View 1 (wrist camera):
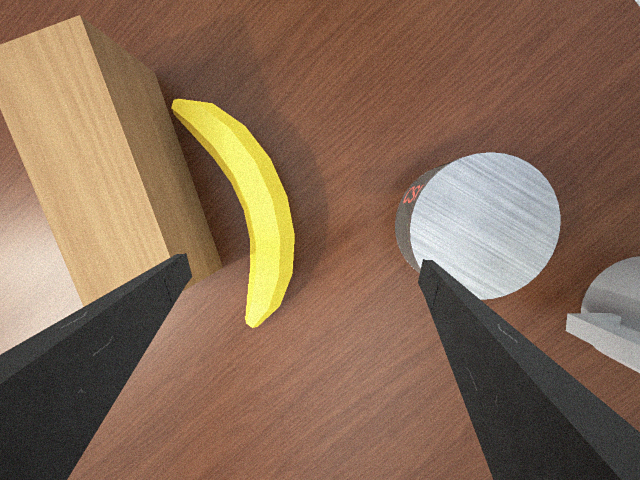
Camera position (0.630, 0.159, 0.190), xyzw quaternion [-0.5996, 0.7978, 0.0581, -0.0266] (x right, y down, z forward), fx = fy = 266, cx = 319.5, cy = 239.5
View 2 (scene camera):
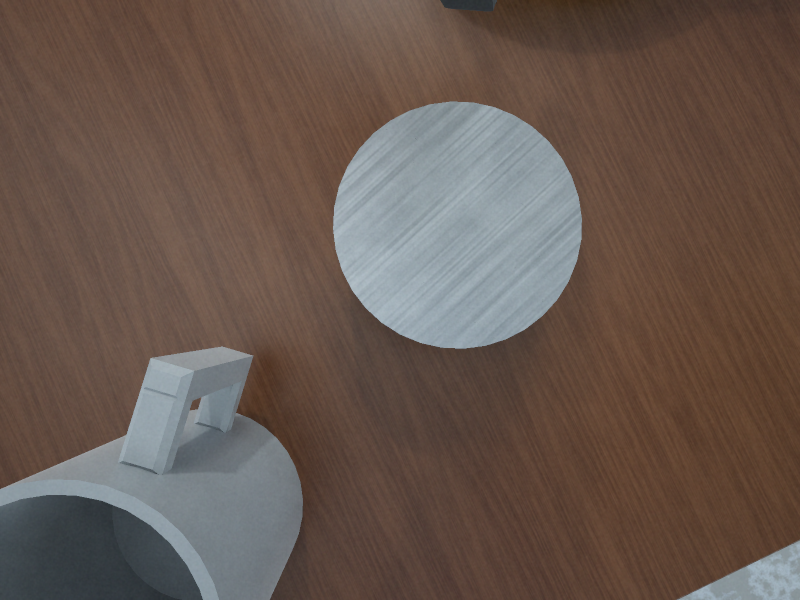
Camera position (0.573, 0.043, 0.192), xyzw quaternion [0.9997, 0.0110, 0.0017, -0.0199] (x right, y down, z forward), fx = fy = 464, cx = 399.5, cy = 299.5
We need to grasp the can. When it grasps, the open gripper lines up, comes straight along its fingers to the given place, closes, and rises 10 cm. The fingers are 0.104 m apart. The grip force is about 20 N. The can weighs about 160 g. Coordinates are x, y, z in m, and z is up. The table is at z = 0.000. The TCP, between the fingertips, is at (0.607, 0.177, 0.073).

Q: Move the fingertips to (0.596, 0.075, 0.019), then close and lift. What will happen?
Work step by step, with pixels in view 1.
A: Open fingertips: (386, 219) and (552, 222)
Their height above the table: 0.019 m
Way in: clear.
The fingers overlap it by 0.020 m from their tips.
Width at the pads: 0.084 m
Once gripped, the pads press on it head-on.
Weight: about 160 g
Center of mass: (468, 226)
The pads can hold that.
Answer: It's held firmly, and lifts cleanly.
